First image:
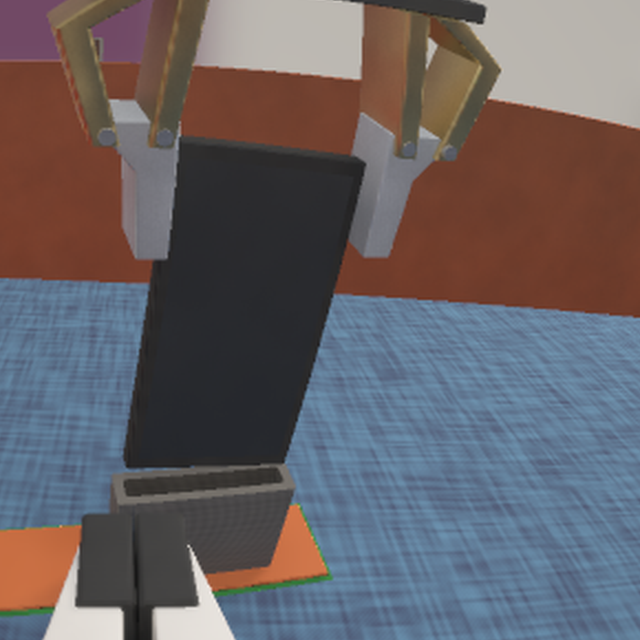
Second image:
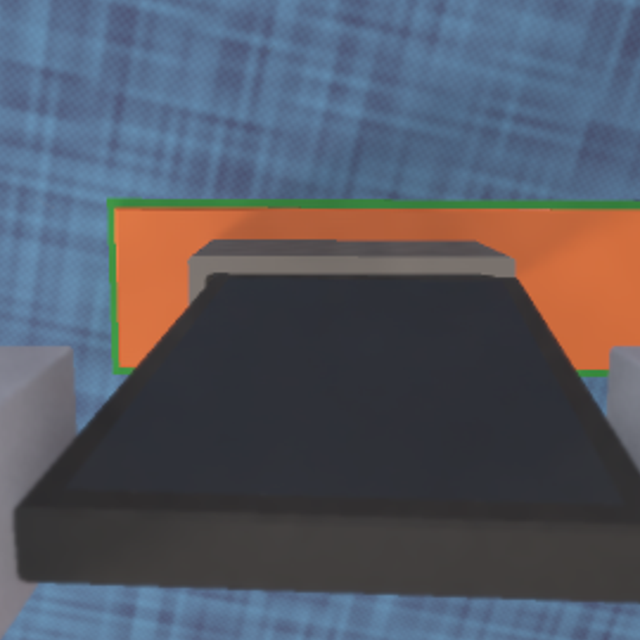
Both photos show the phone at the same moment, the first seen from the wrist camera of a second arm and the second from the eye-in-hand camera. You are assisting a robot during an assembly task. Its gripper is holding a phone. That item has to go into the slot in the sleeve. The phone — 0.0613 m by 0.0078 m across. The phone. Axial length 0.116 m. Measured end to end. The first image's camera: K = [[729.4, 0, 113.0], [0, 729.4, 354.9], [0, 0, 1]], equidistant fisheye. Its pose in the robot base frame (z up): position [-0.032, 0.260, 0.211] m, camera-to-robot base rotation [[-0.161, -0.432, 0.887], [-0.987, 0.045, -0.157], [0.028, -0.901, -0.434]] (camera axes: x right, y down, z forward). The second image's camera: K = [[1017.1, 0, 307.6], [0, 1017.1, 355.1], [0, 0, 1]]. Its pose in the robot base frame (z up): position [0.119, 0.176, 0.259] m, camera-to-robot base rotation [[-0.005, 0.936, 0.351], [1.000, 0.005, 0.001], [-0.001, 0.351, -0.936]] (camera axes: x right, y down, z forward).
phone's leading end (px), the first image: (205, 461)
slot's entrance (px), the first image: (205, 481)
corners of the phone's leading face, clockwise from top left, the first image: (124, 457), (277, 453), (282, 464), (127, 468)
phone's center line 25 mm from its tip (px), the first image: (218, 404)
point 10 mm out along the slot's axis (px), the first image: (208, 462)
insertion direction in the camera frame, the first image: [-0.06, 0.81, 0.58]
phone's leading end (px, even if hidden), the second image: (364, 294)
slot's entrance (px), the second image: (351, 294)
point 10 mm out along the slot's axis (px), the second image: (353, 300)
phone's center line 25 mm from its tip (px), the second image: (361, 323)
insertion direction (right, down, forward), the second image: [0.00, -0.18, 0.98]
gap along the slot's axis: 12.8 mm
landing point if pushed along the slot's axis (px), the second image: (361, 286)
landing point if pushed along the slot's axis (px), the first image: (200, 485)
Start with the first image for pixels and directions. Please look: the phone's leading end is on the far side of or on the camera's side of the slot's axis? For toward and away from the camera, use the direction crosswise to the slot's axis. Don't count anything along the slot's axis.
camera's side
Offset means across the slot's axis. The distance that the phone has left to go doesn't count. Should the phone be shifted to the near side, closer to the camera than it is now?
No
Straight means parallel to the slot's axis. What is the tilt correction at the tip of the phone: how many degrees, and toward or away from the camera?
6° away from the camera
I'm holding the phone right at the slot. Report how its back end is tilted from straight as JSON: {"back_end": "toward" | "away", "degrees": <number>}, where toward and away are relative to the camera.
{"back_end": "away", "degrees": 6}
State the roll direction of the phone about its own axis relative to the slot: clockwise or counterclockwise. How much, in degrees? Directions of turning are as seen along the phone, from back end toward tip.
0 degrees
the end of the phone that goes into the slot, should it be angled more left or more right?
right
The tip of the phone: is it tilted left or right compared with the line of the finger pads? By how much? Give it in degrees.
4 degrees left
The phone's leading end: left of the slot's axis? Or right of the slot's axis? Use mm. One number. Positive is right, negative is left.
-1.3
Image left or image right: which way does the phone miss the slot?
Image left
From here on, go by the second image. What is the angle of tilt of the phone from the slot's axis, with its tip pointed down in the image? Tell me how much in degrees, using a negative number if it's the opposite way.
-5
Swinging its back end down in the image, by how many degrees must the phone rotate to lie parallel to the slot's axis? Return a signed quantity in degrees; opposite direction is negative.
-5
